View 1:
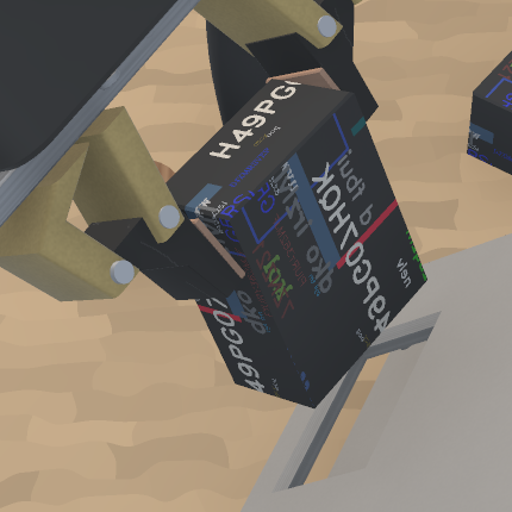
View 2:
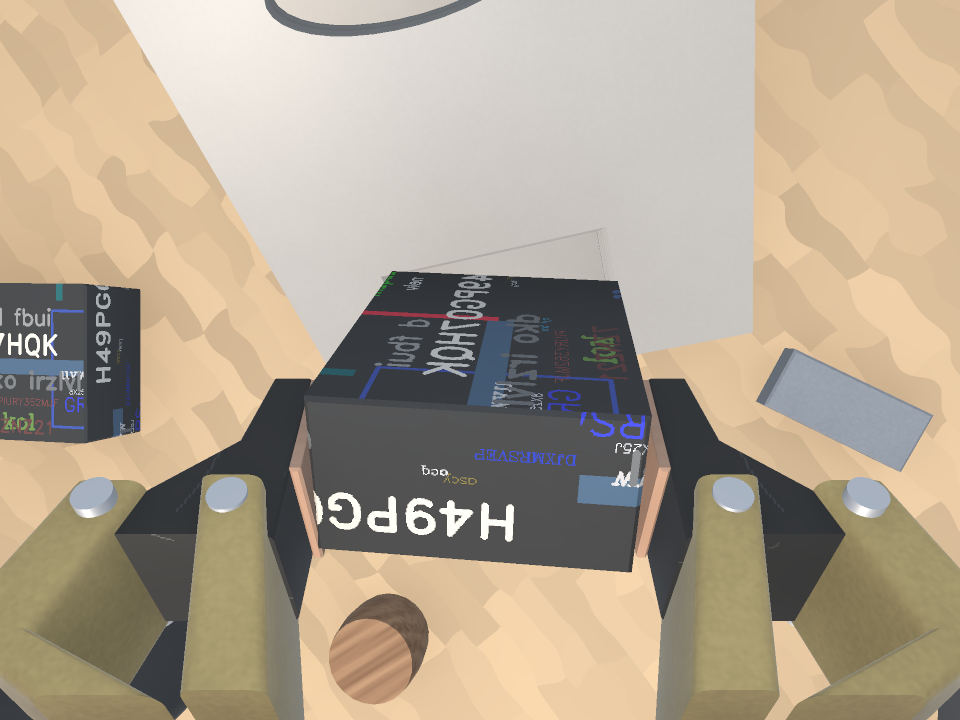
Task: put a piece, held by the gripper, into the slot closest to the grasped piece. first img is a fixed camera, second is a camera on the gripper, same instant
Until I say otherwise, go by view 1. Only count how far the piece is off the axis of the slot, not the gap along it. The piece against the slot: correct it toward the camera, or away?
away

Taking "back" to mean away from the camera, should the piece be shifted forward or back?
back

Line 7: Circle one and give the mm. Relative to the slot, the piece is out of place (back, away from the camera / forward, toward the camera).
Forward, toward the camera, 7.5 mm

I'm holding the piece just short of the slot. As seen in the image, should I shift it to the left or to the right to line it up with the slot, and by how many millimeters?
To the left, 6.0 mm

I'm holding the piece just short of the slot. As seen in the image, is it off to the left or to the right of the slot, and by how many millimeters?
To the right, 6.0 mm

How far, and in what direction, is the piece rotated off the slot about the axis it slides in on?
15 degrees clockwise

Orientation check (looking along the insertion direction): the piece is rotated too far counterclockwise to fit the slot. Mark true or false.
False

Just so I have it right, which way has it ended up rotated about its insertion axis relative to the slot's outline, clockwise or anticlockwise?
Clockwise

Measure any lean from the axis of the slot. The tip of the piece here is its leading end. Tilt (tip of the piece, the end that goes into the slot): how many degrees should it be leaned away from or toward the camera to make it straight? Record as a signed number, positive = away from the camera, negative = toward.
-16°

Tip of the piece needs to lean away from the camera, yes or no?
No

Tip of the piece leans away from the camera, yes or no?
Yes

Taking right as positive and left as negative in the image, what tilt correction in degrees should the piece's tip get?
15°

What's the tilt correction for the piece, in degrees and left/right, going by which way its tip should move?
15° right
